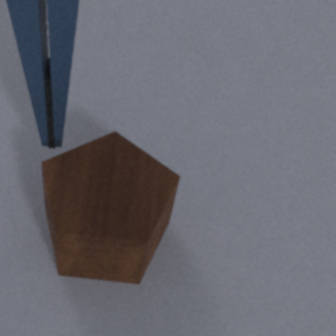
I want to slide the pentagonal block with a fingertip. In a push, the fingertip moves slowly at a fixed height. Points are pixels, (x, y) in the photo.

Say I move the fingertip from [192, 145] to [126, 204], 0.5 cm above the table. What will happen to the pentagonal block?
It slides along with almost no turn.
